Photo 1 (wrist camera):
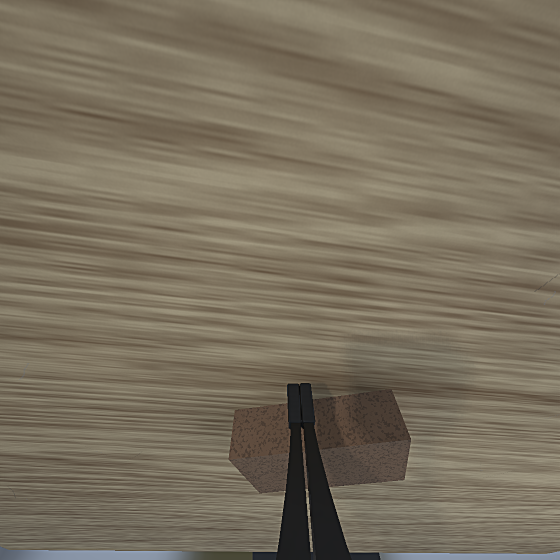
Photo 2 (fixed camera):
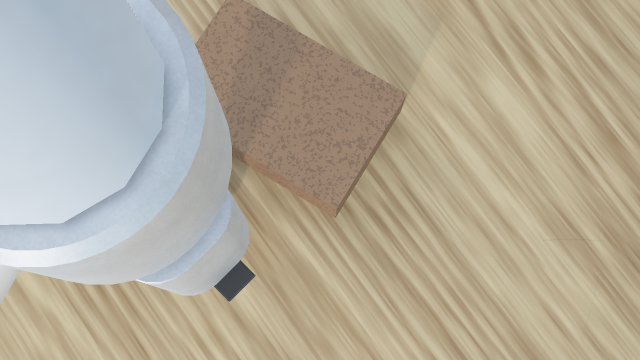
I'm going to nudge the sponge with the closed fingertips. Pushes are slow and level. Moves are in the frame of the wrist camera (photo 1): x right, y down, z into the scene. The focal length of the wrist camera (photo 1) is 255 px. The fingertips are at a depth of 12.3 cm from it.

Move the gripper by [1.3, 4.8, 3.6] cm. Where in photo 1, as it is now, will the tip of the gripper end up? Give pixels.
[315, 440]

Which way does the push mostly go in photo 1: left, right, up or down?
down

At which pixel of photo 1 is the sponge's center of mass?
[320, 445]

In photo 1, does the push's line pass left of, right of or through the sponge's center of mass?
Through it

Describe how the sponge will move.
It slides along with almost no turn.
